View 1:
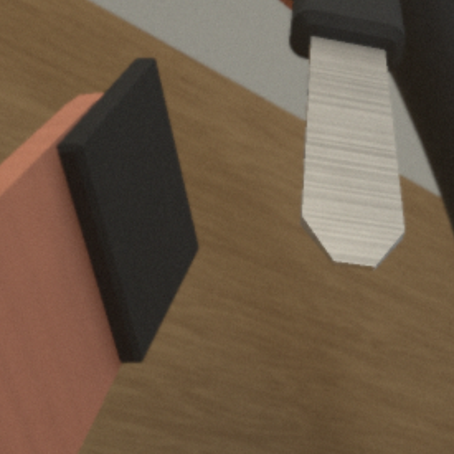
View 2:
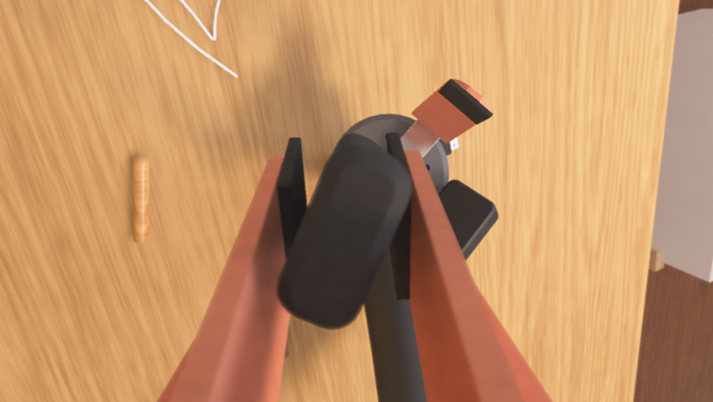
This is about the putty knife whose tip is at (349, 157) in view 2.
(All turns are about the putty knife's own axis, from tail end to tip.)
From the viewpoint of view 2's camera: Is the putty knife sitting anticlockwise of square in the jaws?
No
